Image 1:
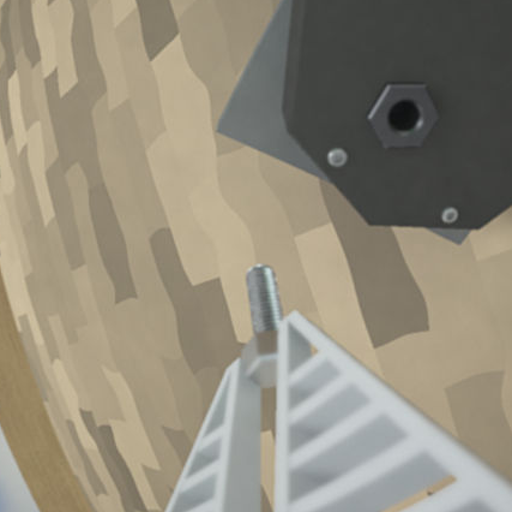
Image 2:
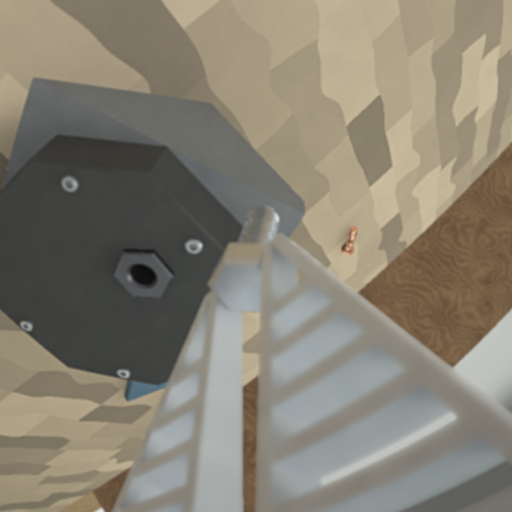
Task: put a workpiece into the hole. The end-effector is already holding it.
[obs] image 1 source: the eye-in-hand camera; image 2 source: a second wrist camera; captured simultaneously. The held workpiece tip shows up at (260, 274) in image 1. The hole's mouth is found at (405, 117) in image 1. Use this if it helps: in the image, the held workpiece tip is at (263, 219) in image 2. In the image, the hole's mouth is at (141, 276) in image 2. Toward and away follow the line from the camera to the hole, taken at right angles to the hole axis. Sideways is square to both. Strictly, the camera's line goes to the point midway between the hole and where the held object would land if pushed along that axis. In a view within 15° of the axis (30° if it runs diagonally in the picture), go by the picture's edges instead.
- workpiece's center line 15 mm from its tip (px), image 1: (269, 332)
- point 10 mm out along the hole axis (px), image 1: (422, 134)
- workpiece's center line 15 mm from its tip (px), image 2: (251, 258)
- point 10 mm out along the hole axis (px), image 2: (131, 301)
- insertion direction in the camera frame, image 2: [0.06, -0.38, 0.92]
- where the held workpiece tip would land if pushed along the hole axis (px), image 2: (267, 183)
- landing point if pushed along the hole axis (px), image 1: (257, 234)
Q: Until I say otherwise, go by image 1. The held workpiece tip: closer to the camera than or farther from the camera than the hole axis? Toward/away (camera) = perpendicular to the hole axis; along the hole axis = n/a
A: farther
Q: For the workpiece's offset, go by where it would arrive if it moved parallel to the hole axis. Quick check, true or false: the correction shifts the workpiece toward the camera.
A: True
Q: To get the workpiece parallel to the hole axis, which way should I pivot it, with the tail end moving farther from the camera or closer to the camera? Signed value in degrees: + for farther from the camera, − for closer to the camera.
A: -7
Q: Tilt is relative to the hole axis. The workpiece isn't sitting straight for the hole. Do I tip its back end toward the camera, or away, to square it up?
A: Toward
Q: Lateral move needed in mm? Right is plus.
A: 39.4 mm
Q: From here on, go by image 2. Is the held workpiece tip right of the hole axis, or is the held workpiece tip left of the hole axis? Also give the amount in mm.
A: 21.4 mm right
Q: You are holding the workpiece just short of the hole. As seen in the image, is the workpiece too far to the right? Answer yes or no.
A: Yes
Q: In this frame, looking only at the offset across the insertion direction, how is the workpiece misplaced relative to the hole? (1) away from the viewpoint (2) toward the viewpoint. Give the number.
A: 2
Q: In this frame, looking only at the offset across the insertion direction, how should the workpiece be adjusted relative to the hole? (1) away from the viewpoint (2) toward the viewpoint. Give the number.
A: 1
